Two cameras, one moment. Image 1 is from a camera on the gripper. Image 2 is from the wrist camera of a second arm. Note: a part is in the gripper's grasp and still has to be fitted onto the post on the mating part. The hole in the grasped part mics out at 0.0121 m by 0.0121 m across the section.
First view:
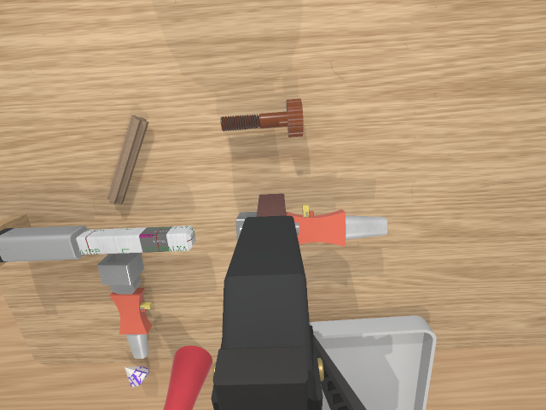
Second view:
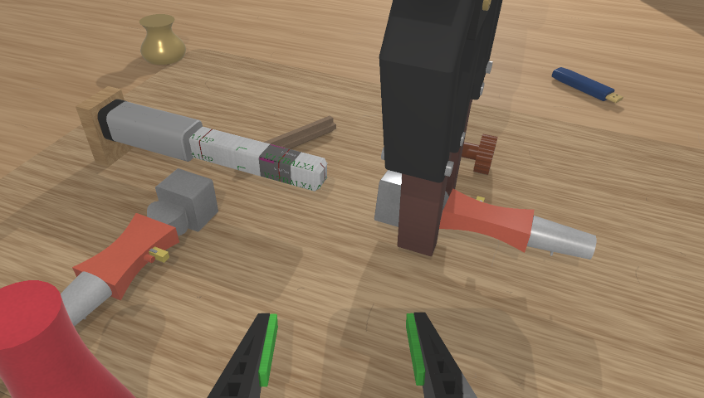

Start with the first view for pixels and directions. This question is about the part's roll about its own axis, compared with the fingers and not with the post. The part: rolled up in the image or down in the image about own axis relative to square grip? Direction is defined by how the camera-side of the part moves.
up
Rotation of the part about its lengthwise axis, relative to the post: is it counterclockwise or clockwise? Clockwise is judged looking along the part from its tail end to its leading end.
clockwise
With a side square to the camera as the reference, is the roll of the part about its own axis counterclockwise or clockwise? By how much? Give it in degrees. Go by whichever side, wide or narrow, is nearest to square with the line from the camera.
counterclockwise, 16°
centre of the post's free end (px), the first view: (193, 237)
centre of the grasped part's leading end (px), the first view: (238, 231)
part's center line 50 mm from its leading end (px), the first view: (326, 228)
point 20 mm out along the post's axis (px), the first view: (228, 236)
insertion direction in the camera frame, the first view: [-1.00, 0.04, 0.02]
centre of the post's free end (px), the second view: (323, 175)
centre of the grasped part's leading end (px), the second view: (383, 191)
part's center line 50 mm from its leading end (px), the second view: (504, 223)
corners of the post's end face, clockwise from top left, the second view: (327, 162), (327, 178), (319, 189), (319, 173)
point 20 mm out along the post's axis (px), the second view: (367, 187)
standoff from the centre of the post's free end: 26.2 mm
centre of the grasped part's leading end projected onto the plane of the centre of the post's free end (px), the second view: (325, 175)
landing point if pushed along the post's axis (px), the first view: (193, 233)
